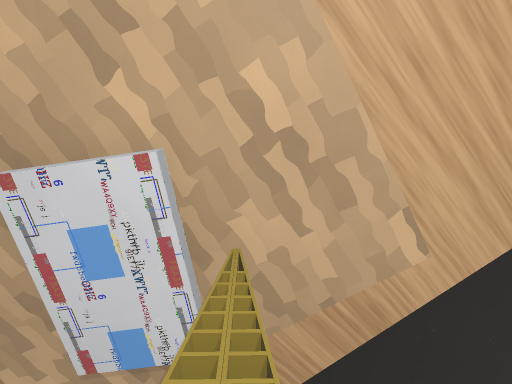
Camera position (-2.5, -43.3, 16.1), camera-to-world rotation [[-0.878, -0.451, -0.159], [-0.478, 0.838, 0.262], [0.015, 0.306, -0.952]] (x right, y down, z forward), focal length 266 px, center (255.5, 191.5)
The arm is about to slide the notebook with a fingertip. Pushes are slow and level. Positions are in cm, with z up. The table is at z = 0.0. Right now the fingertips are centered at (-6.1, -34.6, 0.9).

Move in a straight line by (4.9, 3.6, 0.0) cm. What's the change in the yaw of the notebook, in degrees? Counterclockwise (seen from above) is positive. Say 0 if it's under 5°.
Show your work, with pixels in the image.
The push goes from (236, 258) to (144, 270).
In the image, it goes mostly left.
The center of mass is at (116, 273).
The push's line passes through the center of mass.
Pushing left, through the center of mass, slides it with almost no turn.
Answer: 0
